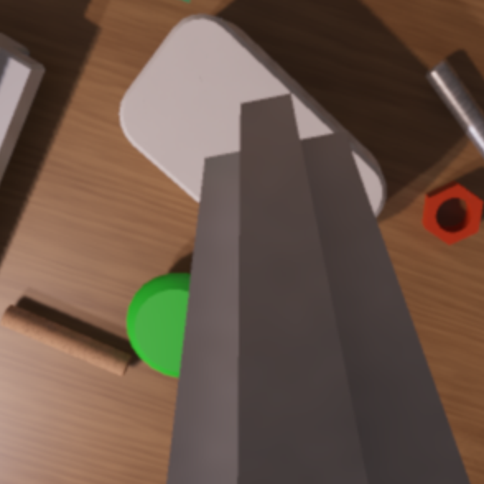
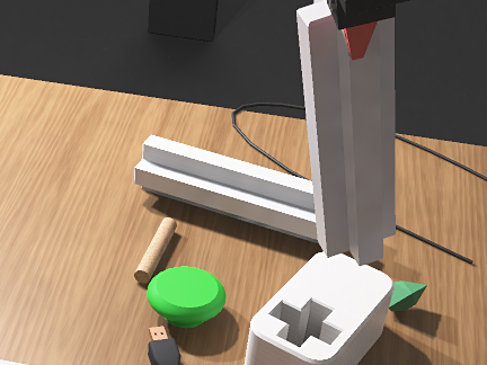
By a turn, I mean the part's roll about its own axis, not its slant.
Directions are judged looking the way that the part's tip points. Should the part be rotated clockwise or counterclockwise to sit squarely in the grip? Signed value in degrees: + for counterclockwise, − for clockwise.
-9

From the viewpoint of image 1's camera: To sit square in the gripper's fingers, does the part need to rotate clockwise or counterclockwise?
Clockwise

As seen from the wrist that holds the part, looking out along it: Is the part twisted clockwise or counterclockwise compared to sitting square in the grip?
Counterclockwise

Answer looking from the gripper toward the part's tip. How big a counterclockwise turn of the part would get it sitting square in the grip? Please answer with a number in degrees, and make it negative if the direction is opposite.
-9
